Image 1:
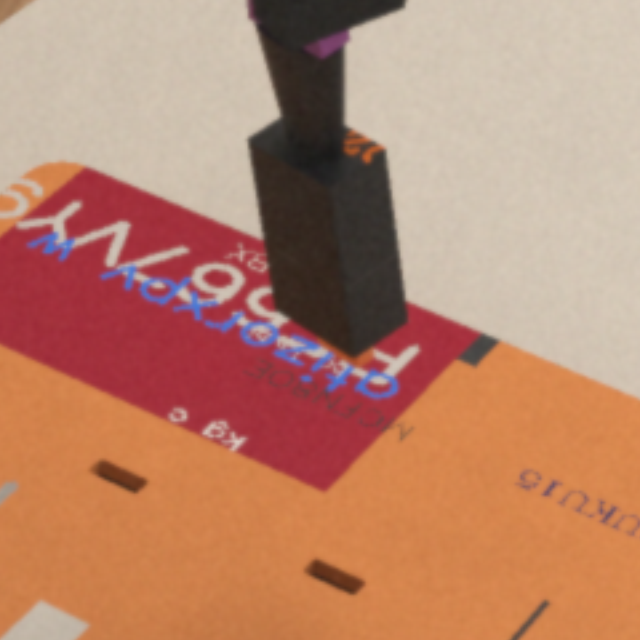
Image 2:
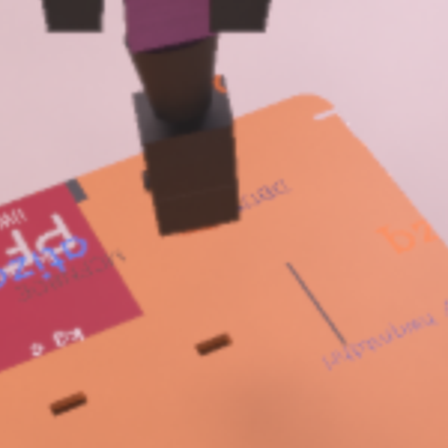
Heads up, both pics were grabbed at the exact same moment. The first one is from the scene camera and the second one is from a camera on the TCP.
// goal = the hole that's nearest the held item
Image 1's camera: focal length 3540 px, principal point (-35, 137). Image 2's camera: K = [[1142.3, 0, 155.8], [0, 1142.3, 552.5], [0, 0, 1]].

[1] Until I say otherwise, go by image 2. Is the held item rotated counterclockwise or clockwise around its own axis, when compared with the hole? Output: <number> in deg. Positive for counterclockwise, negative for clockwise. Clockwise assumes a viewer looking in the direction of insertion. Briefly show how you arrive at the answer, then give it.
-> Across its tip, its midline runs from (178, 228) to (218, 220)
Matched to the hole, that would run from (180, 233) to (216, 215)
So it's rolled about 17° clockwise
So: -17
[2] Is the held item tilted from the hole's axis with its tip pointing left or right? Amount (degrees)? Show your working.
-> Tip at (198, 224)
30 mm back along its center line: (180, 92)
If it were straight, that would be at (195, 53)
The difference has a component of 15.3 px left
At about 7.9 px/mm, that's 15.3 / 7.9 = 1.9 mm
Its rear end leans asin(1.9 / 30) = 4° that way, so its tip points right
So: 4 deg right
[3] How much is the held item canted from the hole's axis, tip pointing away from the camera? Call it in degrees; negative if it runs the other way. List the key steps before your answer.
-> Tip at (198, 224)
30 mm back along its center line: (180, 92)
If it were straight, that would be at (195, 53)
The difference has a component of 33.4 px toward the camera
At about 5.37 px/mm, that's 33.4 / 5.37 = 6.2 mm
Its rear end leans asin(6.2 / 30) = 12° that way, so its tip points away from the camera
So: 12
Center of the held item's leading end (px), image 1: (346, 351)
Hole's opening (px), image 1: (334, 576)
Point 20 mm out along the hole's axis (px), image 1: (353, 430)
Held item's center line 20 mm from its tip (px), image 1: (324, 198)
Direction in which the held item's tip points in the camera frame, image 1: [0.17, 0.79, 0.59]
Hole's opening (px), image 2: (213, 344)
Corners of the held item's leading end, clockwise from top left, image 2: (176, 221), (217, 213), (220, 228), (179, 236)
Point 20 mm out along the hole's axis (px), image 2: (213, 263)
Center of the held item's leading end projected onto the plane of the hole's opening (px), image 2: (200, 346)
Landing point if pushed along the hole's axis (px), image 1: (319, 565)
